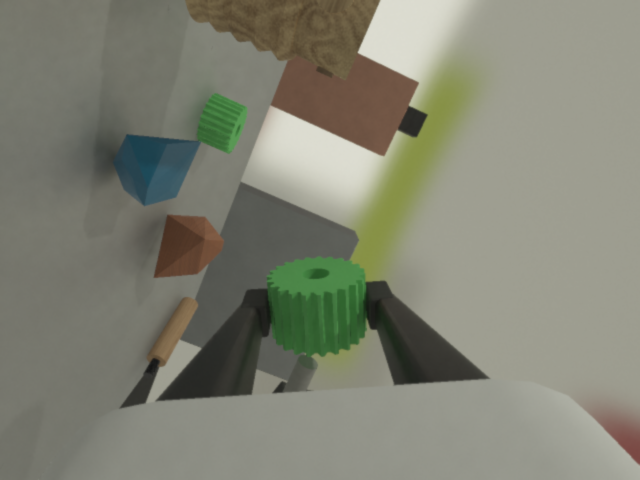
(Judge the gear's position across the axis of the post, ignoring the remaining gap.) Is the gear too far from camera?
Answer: Yes
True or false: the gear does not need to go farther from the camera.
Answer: True
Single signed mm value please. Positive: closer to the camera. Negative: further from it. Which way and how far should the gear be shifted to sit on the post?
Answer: 1.9
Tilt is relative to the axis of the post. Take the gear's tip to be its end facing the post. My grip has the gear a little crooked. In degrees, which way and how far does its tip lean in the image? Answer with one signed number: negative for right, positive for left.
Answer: -25°
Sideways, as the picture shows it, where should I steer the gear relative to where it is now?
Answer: Further right
